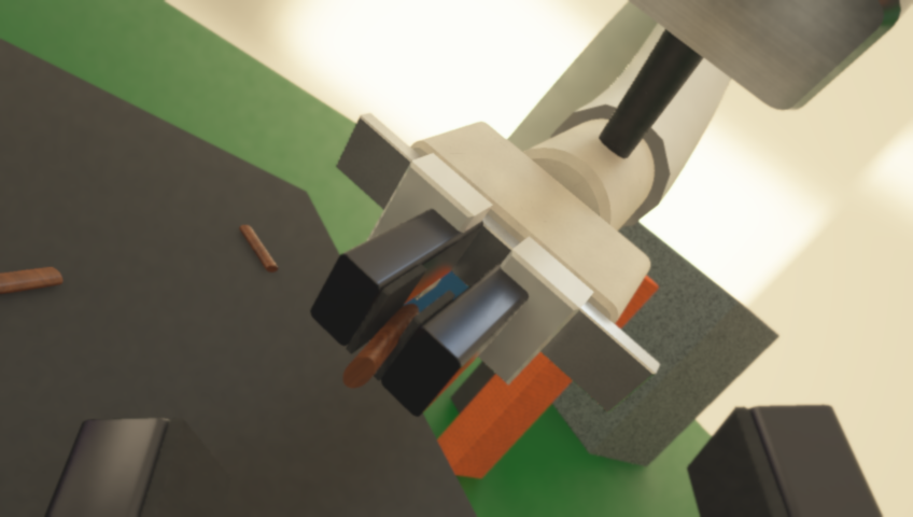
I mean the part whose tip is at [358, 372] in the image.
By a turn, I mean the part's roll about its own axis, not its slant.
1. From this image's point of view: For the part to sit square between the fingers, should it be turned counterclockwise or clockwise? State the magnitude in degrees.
Counterclockwise, 6.6°
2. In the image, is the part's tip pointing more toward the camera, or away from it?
Toward
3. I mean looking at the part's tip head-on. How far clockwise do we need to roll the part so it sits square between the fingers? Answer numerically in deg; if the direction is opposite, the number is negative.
-6.6
